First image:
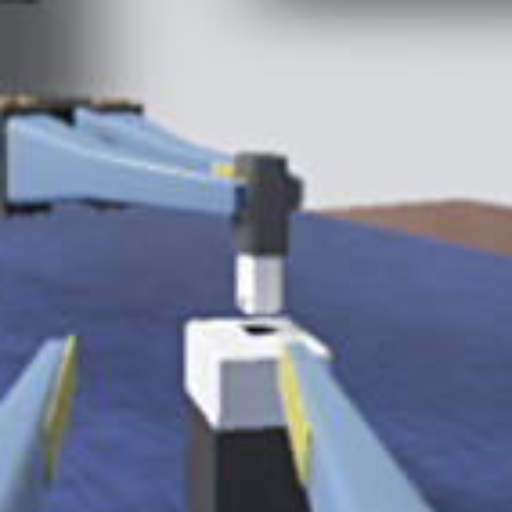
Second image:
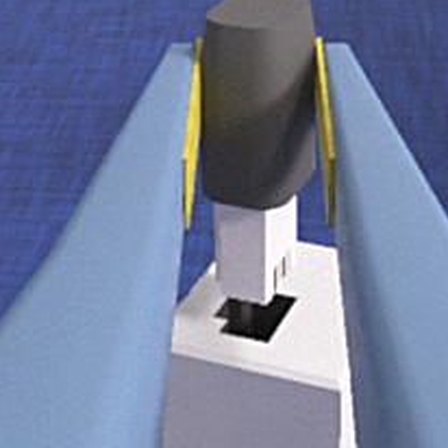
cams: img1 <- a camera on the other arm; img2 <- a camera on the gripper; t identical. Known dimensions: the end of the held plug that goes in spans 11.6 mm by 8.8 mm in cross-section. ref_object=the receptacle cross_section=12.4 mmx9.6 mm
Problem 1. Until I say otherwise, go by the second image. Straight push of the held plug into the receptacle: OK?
Yes. It's lined up and straight, so push it straight in.
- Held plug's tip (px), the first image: (257, 308)
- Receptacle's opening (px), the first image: (257, 330)
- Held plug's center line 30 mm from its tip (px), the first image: (260, 193)
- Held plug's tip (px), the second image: (258, 280)
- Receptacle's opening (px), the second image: (259, 314)
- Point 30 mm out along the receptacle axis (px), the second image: (258, 117)
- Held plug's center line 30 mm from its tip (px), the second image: (258, 78)
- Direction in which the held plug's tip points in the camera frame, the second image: [0.00, 0.96, 0.27]
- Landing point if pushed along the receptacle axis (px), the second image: (258, 315)
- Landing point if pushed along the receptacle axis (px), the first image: (256, 329)
